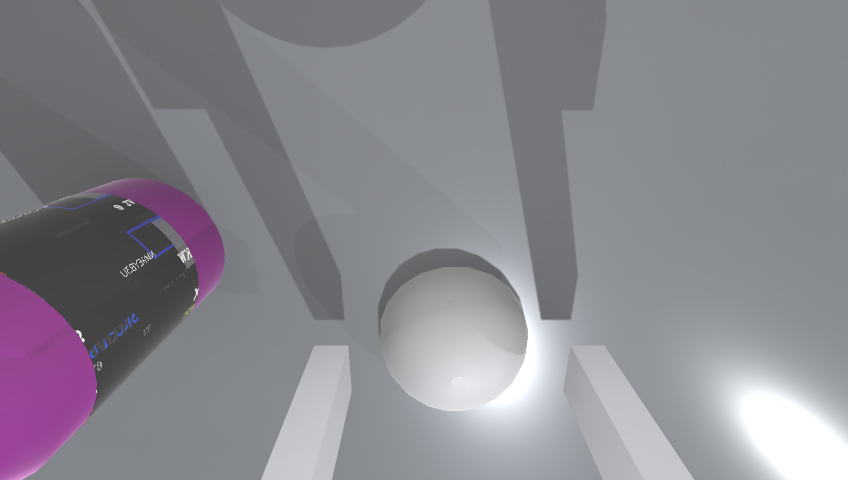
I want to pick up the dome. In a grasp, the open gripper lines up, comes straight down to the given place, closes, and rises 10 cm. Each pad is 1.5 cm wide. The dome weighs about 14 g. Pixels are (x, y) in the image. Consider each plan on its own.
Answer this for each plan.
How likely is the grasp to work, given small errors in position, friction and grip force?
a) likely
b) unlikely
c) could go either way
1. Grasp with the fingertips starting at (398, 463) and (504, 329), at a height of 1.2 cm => b
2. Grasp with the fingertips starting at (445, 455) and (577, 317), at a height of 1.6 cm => b
